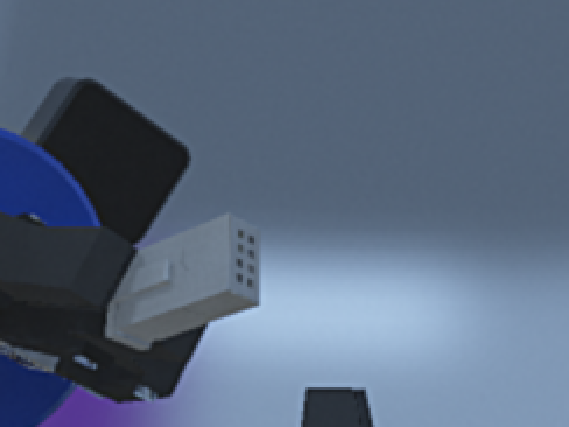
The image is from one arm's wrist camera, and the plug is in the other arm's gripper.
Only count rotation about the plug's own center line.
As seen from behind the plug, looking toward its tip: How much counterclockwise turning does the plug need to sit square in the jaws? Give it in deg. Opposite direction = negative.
14
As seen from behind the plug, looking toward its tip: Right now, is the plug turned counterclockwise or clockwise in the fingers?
Clockwise
